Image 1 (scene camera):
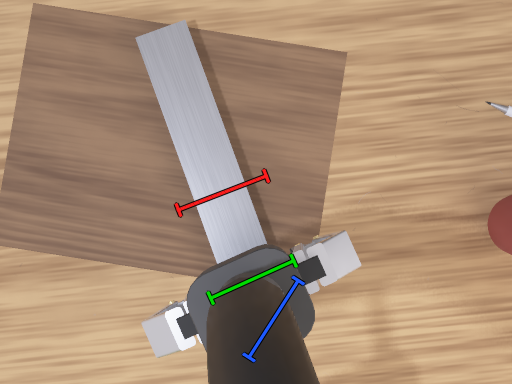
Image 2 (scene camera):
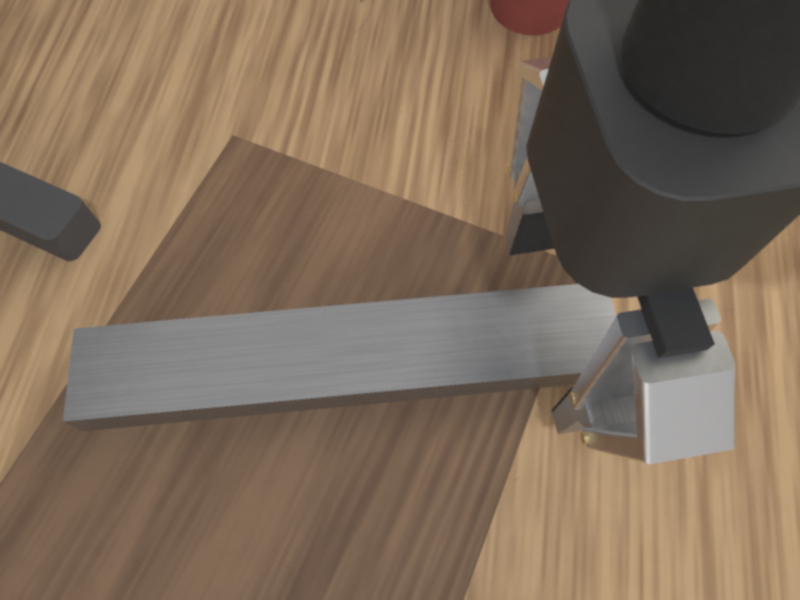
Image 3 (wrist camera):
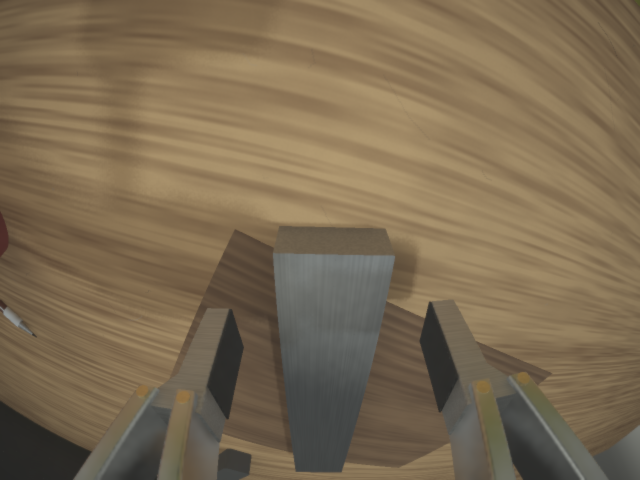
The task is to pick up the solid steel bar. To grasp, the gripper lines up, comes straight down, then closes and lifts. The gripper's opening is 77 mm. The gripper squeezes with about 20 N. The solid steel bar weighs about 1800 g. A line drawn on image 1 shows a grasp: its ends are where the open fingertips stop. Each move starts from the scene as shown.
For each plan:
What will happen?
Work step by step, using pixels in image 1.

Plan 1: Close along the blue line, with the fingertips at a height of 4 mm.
Open fingertips: (248, 357) and (298, 280)
Way in: clear.
The fingers overlap it by 17 mm from their tips.
They meet a corner or a slope.
That's too steep for friction to hold.
Answer: It slips out as the fingers close.

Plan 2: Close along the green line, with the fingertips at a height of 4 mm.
Open fingertips: (210, 298) and (293, 260)
Way in: clear.
The fingers overlap it by 16 mm from their tips.
Width at the pads: 45 mm
Once gripped, the pads press on it about 5° from head-on.
Weight: about 1800 g
Center of mass: (213, 172), 96 mm horizontally from the middle of where it's gripped
That's more twist than the pads can resist.
Answer: It swings in the fingers, since they grip too far from its center of mass.
